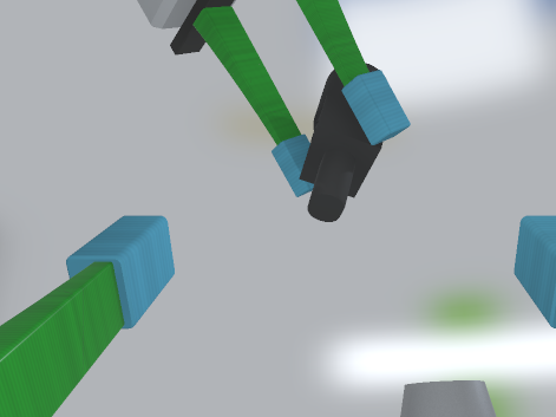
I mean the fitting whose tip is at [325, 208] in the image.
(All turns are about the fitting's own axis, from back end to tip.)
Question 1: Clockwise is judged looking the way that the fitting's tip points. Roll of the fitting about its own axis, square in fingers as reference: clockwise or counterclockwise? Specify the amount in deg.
22.2° clockwise
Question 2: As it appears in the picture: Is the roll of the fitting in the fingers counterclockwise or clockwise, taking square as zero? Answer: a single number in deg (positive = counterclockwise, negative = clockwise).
+22.2
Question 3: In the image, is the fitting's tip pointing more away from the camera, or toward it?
toward
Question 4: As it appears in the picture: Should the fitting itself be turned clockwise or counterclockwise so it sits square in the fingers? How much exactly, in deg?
22.2° clockwise
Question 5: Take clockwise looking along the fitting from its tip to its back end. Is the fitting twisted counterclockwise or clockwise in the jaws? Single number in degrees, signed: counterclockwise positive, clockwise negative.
+22.2
